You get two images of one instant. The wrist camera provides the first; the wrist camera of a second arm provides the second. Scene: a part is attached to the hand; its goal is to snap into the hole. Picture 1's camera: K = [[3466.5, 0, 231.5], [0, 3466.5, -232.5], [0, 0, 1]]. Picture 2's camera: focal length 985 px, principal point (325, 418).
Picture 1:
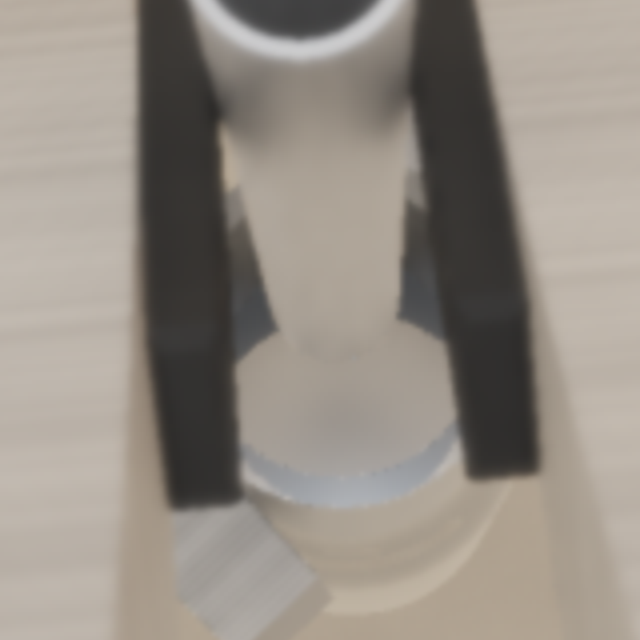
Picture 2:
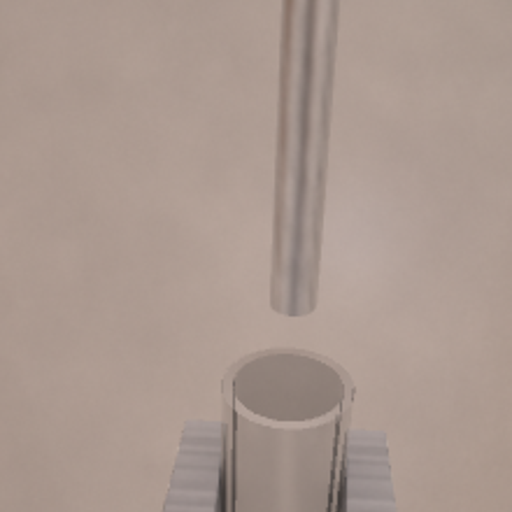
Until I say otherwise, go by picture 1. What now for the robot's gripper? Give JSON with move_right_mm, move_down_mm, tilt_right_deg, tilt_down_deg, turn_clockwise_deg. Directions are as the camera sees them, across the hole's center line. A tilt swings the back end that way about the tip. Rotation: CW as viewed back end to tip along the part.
{"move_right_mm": 0.0, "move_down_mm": 0.0, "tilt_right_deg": 0, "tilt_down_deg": 0, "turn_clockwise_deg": 0}
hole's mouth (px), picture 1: (337, 327)
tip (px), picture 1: (334, 297)
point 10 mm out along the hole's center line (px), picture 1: (335, 305)
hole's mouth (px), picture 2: (288, 386)
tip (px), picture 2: (293, 303)
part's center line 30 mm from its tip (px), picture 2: (306, 72)
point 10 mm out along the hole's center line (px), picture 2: (292, 326)
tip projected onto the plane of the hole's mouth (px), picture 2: (288, 386)
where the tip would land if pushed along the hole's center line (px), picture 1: (337, 327)
